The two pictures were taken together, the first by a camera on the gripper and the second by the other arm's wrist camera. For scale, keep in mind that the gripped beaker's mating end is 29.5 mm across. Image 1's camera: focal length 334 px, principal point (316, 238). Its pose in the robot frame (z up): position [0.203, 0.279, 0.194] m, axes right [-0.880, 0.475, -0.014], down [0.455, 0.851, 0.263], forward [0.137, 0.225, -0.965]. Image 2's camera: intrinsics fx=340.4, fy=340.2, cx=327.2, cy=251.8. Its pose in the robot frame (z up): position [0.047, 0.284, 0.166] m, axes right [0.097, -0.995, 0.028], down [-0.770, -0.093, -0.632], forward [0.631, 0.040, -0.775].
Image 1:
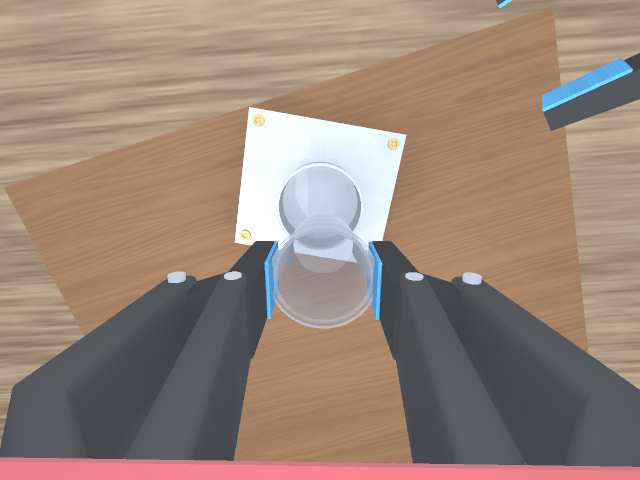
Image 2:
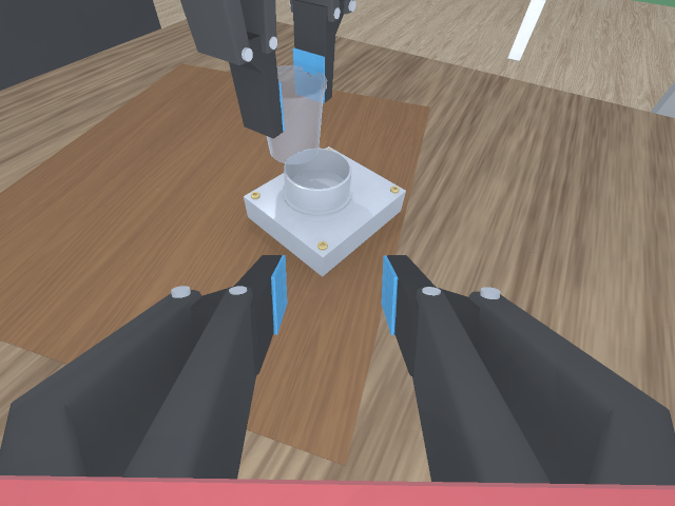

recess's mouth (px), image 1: (319, 208)

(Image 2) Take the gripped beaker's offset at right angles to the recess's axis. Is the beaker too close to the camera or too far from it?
Too far
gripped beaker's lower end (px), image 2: (294, 149)
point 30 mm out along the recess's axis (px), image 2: (318, 122)
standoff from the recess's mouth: 6.9 mm
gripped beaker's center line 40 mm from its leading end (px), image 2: (290, 82)
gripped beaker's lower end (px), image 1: (323, 244)
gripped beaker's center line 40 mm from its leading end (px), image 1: (323, 278)
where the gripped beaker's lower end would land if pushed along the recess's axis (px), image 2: (295, 159)
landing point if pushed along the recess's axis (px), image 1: (323, 240)

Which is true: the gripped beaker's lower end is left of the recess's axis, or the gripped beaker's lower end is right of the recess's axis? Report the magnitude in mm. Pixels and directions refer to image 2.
left, 13.9 mm

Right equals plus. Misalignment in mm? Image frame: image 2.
-13.9 mm
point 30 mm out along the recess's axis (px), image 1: (319, 221)
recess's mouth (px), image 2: (317, 167)

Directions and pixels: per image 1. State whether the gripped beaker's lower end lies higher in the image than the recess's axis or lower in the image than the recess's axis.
lower

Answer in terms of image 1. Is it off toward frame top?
No
